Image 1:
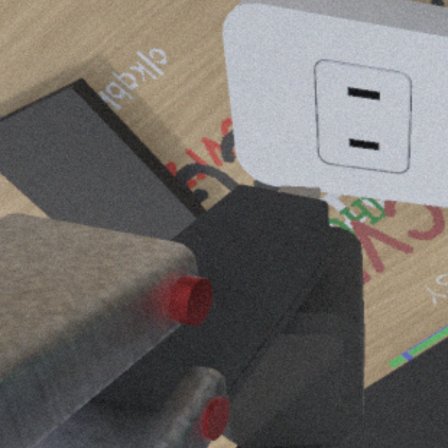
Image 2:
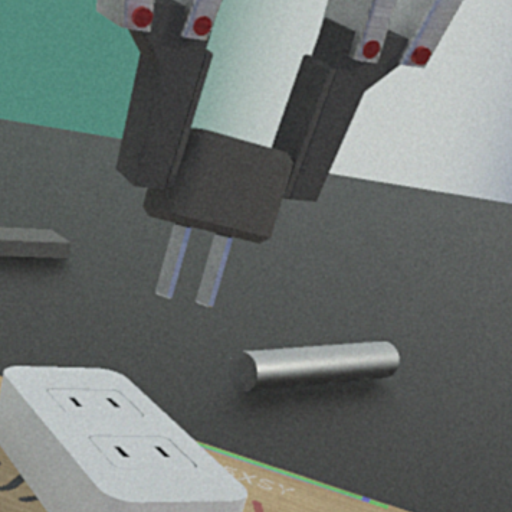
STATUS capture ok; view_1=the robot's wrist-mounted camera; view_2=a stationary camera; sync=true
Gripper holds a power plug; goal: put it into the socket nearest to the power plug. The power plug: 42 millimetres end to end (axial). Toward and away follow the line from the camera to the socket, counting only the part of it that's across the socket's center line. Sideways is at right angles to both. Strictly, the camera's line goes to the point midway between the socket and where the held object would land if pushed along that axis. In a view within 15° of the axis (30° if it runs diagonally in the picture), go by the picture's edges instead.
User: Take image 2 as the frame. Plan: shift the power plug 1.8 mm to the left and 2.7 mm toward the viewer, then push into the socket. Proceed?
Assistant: Not yet. That move goes the wrong way. Swing the power plug's rear end 3 degrees to the left and 11 degrees toward the viewer, pivoting on its tip. Shift the power plug 1.8 mm to the left and 2.7 mm away from the viewer. Then slide it straight in.
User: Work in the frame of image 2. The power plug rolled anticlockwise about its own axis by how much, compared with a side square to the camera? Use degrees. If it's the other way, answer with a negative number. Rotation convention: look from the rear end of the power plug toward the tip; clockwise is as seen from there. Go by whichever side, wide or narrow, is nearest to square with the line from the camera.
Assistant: +32
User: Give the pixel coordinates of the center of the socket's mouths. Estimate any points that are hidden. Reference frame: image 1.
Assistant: (364, 119)
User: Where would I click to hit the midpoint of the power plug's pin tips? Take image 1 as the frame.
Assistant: (304, 216)
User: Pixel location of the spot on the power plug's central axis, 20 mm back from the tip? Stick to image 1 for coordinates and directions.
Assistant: (296, 290)
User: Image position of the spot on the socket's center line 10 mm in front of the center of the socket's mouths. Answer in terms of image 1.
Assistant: (356, 137)
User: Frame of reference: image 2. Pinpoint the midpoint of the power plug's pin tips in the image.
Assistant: (183, 300)
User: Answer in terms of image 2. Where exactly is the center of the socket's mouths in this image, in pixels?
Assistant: (141, 451)
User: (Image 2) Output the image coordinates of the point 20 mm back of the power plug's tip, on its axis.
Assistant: (204, 225)
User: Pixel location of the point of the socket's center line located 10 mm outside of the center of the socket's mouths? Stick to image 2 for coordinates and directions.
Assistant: (149, 419)
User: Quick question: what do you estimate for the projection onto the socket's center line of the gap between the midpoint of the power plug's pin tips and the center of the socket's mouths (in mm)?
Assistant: 45.9 mm
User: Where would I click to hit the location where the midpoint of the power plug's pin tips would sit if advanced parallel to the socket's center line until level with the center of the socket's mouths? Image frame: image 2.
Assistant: (147, 456)
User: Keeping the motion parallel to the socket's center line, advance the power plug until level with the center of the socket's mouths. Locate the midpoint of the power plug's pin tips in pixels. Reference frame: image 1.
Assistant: (349, 117)
